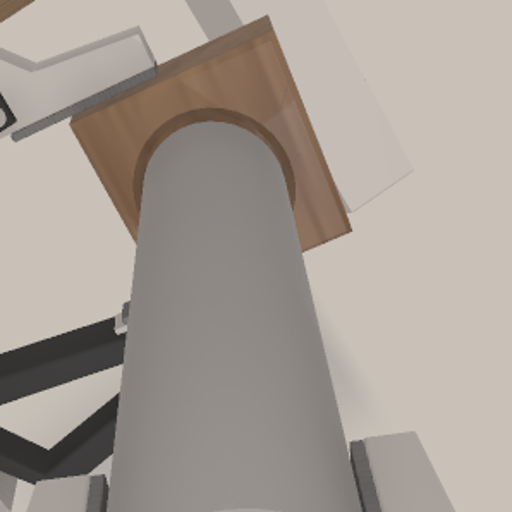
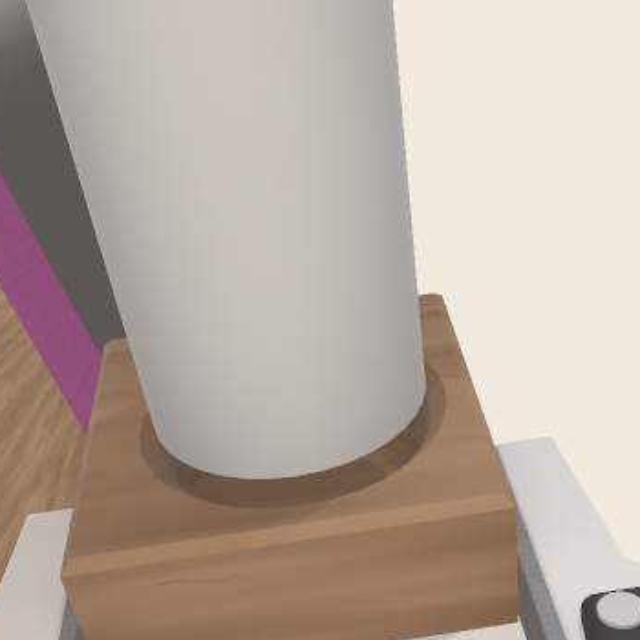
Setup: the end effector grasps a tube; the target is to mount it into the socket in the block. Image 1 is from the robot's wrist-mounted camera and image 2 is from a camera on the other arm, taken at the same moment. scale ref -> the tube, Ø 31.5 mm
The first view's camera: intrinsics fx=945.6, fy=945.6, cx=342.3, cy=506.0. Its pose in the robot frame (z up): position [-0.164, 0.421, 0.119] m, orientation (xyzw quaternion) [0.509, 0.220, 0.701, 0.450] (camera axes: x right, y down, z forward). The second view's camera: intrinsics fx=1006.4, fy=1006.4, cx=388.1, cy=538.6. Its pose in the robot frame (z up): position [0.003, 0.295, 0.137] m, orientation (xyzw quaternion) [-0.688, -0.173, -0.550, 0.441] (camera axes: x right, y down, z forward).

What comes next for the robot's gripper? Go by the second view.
It's lined up and straight, so guide it straight in.

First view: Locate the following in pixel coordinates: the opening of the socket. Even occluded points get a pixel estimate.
(215, 192)

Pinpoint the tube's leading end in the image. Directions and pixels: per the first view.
(215, 195)

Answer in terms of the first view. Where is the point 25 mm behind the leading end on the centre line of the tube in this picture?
(218, 239)

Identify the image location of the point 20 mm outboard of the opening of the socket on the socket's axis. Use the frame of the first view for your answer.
(217, 225)

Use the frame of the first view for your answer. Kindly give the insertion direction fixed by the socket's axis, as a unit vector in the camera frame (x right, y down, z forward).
[-0.13, -0.61, 0.78]

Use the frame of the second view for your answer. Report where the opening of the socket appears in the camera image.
(292, 411)

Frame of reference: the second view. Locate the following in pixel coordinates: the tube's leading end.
(289, 395)

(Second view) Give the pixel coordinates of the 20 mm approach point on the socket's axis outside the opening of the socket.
(262, 249)

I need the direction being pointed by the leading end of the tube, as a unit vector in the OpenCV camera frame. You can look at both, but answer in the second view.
[0.10, 0.75, 0.65]

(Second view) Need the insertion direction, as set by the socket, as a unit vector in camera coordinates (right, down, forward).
[0.10, 0.75, 0.65]

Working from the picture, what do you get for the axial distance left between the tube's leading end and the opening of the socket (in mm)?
2.1

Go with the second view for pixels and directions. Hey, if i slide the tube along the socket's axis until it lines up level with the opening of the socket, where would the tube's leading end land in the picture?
(292, 410)

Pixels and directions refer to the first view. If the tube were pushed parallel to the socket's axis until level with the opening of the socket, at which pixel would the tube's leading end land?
(215, 191)
